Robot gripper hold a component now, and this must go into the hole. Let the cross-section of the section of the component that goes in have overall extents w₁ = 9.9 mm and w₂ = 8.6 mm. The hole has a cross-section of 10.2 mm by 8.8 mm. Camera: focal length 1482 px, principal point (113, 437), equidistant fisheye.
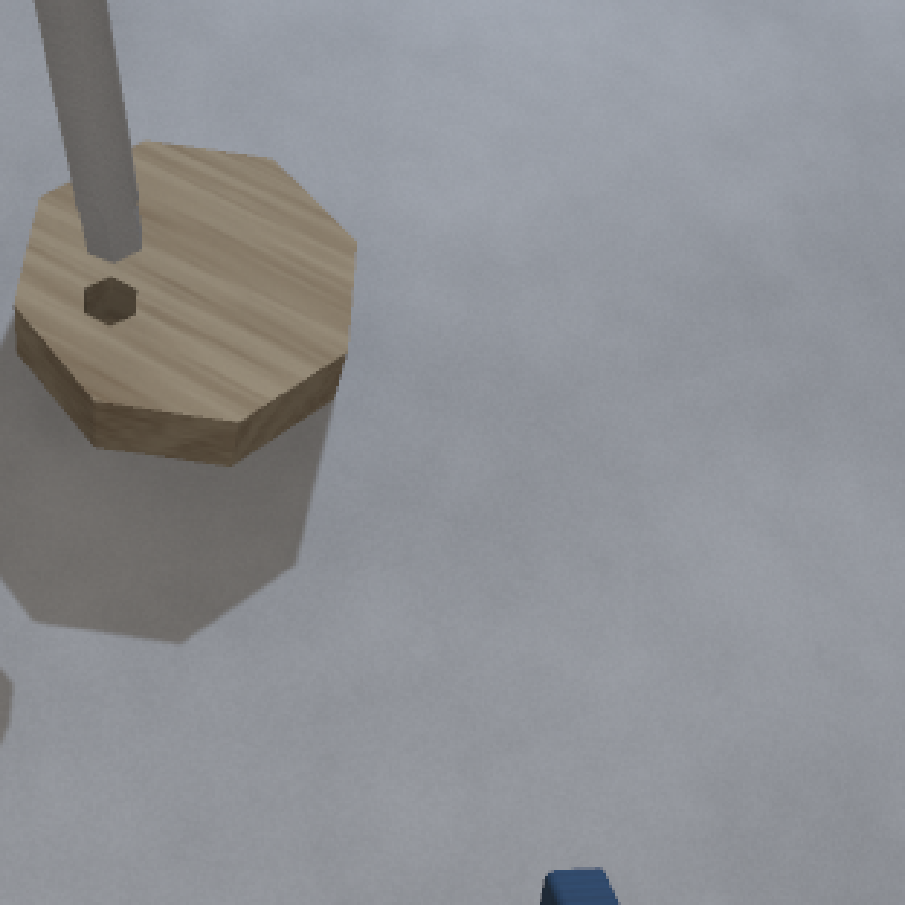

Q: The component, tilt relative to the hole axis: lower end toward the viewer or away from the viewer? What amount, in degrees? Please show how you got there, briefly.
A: Lower end at (115, 243)
30 mm back along its center line: (89, 103)
If it were straight, that would be at (119, 116)
The difference has a component of 14.2 px away from the viewer
At about 5.06 px/mm, that's 14.2 / 5.06 = 2.8 mm
Its top leans asin(2.8 / 30) = 5° that way, so its lower end points toward the viewer
So: 5° toward
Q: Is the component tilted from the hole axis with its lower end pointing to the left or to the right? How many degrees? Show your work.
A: Lower end at (115, 243)
30 mm back along its center line: (89, 103)
If it were straight, that would be at (119, 116)
The difference has a component of 29.9 px to the left
At about 6.93 px/mm, that's 29.9 / 6.93 = 4.3 mm
Its top leans asin(4.3 / 30) = 8° that way, so its lower end points to the right
So: 8° right
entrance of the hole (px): (110, 301)
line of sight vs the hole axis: 35°
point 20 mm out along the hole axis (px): (112, 227)
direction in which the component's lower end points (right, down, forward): [0.12, 0.58, 0.81]
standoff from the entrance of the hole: 14.9 mm
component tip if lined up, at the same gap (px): (112, 247)
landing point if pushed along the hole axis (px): (113, 296)
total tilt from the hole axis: 10°
